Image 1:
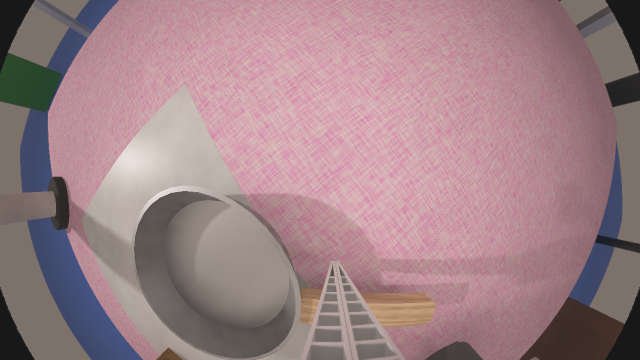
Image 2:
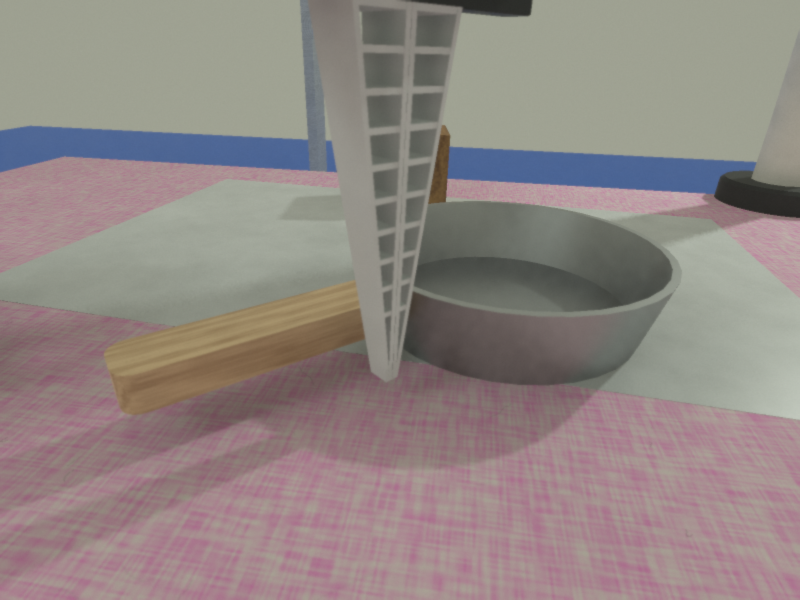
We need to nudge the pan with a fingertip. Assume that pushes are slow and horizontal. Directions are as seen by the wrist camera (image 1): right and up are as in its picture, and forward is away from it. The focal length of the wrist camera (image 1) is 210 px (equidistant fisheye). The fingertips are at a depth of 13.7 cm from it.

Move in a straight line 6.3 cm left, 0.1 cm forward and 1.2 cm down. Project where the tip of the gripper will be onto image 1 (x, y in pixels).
(248, 277)

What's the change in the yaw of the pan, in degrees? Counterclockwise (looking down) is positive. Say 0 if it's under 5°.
0
